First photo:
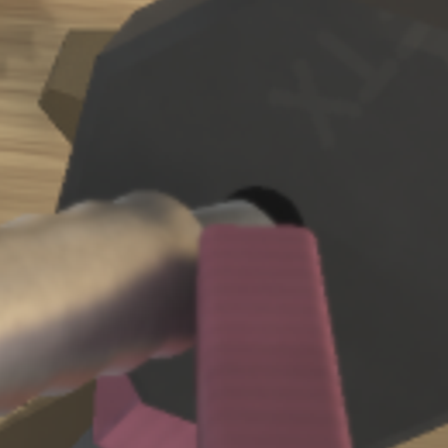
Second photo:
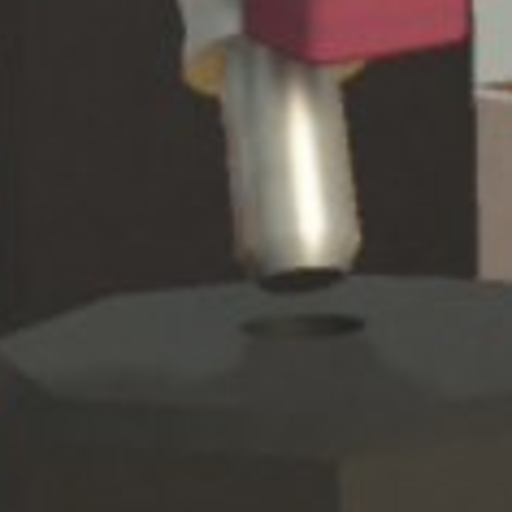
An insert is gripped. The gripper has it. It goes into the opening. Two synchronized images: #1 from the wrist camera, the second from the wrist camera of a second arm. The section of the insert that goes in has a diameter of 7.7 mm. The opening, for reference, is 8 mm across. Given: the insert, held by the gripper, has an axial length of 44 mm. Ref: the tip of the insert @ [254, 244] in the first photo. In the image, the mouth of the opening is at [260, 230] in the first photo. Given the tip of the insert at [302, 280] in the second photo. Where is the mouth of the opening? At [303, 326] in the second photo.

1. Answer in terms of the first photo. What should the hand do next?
Swing the insert's tail end 27° right and 3° away from the camera, pivoting on its leading end. Then push it straight in.
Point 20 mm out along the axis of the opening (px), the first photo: [219, 340]
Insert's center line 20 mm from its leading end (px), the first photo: [110, 284]
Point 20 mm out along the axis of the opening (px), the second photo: [298, 4]
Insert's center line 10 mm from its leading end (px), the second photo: [285, 130]
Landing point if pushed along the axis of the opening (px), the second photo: [303, 326]
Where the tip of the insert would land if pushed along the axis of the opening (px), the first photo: [259, 230]

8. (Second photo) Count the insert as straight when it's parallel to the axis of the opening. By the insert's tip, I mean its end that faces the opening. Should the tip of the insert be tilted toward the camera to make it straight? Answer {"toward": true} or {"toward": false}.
{"toward": false}

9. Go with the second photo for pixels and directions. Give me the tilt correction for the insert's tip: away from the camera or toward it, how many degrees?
Away from the camera, 26°
